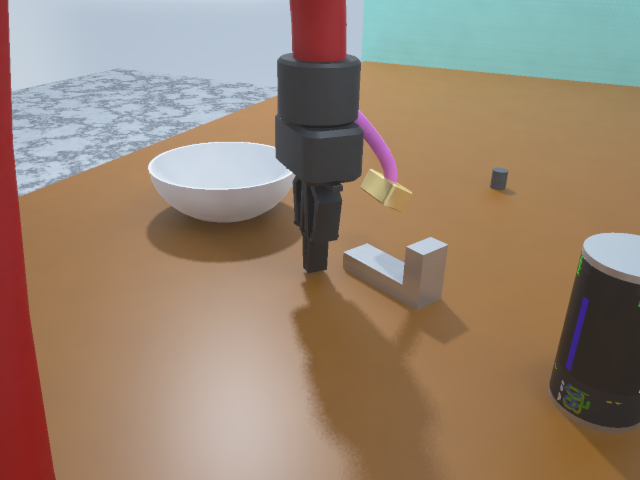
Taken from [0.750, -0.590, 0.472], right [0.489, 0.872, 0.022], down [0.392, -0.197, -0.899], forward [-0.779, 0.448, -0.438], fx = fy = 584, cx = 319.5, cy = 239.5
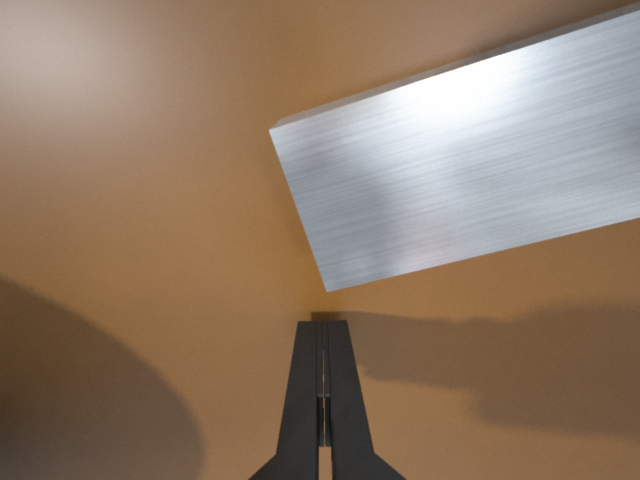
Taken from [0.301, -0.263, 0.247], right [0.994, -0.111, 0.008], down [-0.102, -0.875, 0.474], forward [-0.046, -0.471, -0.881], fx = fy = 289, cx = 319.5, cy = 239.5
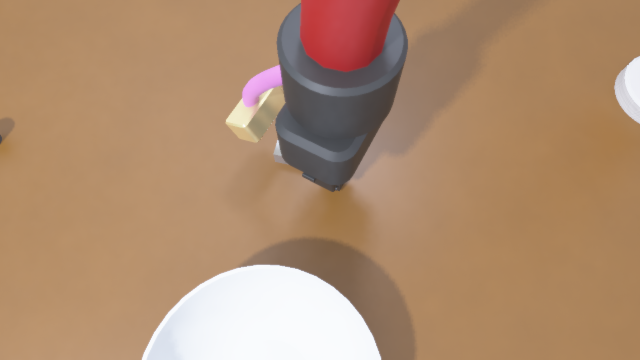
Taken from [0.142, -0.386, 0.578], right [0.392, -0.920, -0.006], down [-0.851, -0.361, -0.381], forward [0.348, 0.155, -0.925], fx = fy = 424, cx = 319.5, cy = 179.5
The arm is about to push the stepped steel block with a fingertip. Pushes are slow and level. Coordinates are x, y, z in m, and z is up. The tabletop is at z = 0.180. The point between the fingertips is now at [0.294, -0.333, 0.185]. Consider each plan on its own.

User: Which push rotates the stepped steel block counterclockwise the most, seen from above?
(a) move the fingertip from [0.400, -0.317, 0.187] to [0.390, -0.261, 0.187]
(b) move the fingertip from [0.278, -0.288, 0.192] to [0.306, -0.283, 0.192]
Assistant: (a)

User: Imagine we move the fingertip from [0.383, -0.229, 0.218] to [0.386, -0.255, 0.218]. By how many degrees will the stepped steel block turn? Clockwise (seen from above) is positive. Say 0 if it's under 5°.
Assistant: 13

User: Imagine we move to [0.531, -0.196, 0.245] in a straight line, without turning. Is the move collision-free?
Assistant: No

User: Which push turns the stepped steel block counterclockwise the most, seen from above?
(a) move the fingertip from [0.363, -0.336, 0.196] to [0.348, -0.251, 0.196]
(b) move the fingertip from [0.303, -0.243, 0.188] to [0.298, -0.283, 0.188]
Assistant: (b)

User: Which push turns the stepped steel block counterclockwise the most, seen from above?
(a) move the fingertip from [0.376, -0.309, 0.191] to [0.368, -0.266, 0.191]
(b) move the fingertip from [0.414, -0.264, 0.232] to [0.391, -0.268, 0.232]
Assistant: (a)

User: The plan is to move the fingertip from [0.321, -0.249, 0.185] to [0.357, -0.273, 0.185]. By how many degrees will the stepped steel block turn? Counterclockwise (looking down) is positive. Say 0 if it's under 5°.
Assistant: 22

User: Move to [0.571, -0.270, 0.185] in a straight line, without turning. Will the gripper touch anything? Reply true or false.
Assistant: true
